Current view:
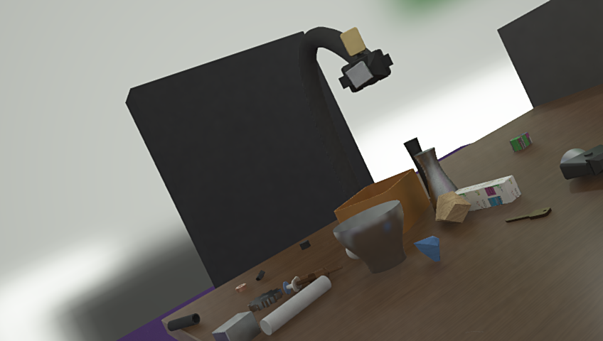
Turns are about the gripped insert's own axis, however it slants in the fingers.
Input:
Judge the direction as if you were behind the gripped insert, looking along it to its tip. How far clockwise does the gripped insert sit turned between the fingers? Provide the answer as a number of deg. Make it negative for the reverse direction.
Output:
9
